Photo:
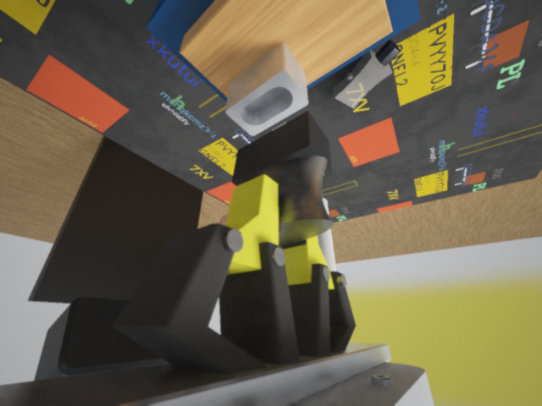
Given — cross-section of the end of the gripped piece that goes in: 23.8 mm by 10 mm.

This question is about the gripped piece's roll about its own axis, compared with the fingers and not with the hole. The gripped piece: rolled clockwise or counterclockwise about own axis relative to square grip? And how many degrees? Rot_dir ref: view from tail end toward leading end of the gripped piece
0°

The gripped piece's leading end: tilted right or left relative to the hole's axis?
Right

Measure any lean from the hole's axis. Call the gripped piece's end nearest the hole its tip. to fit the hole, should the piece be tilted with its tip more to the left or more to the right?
left

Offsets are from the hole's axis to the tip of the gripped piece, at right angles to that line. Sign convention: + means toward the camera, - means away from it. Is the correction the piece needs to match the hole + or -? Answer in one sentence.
The correction is +.

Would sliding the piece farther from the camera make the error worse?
Yes

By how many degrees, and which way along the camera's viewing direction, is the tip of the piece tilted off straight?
4° away from the camera

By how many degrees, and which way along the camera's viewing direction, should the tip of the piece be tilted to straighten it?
4° toward the camera
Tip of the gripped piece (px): [282, 130]
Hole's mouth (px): [266, 107]
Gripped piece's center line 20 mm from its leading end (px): [280, 163]
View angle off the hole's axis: 40°
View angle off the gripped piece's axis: 40°
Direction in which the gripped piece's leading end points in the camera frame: [0.06, -0.84, 0.53]
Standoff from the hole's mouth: 9.4 mm
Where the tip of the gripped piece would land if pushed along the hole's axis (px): [281, 115]
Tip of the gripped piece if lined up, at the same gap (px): [265, 123]
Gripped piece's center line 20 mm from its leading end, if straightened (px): [283, 166]
